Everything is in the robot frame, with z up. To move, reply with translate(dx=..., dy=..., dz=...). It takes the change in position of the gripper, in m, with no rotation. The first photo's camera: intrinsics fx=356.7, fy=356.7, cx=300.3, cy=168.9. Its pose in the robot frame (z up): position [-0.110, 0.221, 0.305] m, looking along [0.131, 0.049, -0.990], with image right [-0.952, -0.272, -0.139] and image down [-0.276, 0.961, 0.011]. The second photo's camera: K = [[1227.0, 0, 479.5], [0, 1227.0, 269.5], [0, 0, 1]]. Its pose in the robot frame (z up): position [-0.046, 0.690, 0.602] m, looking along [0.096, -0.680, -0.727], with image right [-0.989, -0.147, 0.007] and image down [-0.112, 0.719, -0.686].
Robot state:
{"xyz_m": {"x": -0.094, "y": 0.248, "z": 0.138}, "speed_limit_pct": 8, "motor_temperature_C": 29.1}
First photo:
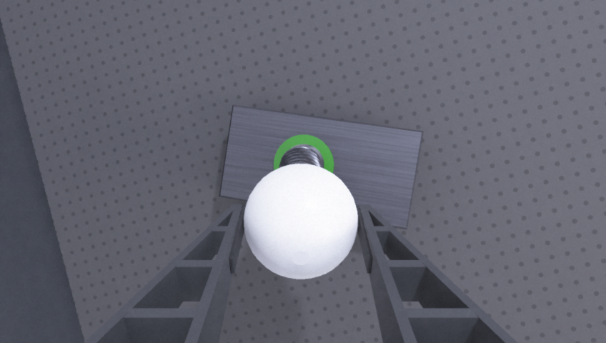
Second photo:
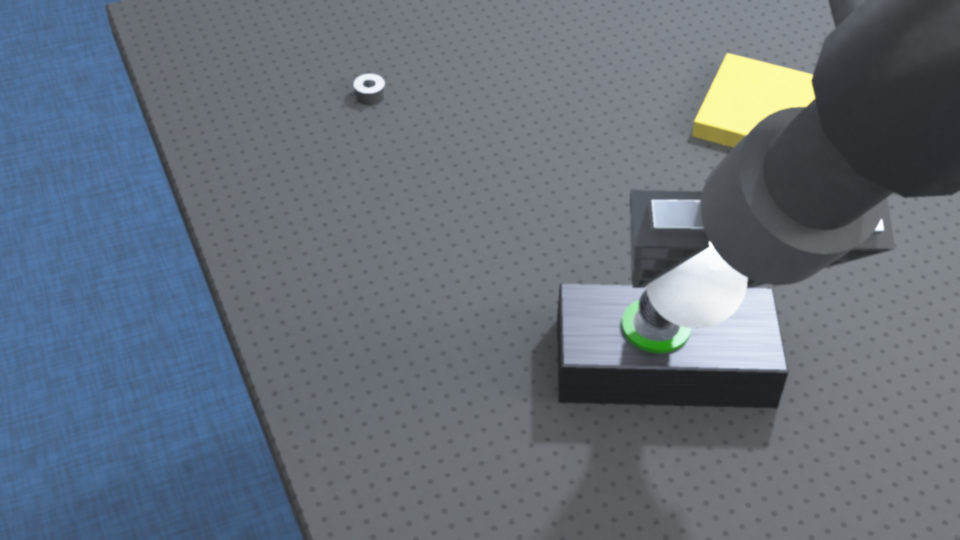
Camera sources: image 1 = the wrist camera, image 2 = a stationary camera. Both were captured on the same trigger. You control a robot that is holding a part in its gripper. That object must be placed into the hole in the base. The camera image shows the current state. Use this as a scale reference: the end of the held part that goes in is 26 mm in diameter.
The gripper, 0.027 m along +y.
translate(dx=0.000, dy=0.027, dz=0.000)

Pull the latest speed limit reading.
8%
